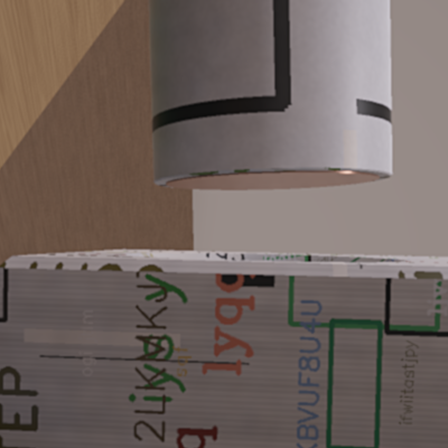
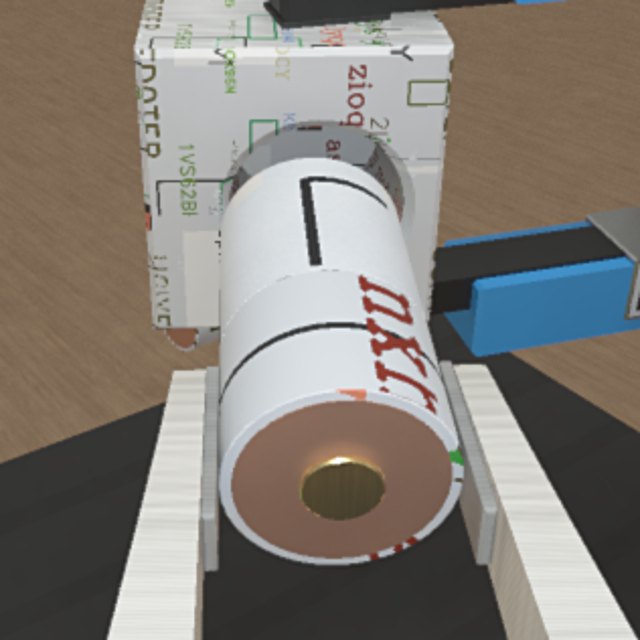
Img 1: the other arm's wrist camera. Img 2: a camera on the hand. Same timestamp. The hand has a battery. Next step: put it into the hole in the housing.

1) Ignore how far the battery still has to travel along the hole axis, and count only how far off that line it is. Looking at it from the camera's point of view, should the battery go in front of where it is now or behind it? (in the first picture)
front
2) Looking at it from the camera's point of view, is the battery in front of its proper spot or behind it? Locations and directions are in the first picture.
behind
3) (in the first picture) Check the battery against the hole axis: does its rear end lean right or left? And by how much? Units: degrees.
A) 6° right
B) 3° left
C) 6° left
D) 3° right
B
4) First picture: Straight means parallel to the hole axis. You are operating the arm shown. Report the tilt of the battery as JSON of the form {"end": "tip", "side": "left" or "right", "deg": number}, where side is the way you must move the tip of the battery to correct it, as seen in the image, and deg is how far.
{"end": "tip", "side": "left", "deg": 3}
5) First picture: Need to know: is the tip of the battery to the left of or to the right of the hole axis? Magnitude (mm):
Right, 0.8 mm
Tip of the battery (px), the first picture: (271, 182)
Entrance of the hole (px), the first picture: (264, 256)
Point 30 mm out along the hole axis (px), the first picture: (269, 37)
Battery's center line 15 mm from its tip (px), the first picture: (269, 74)
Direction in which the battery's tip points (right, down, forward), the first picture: [0.02, 1.00, 0.04]
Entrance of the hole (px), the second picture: (316, 210)
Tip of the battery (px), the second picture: (309, 234)
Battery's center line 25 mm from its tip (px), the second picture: (320, 318)
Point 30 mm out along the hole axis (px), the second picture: (330, 297)
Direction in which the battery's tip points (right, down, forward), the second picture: [-0.03, -0.52, 0.85]
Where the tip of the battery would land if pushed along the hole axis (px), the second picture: (306, 207)
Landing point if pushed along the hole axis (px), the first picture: (269, 256)
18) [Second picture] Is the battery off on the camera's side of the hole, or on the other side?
the camera's side
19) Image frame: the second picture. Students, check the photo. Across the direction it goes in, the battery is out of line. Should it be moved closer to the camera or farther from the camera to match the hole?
Farther
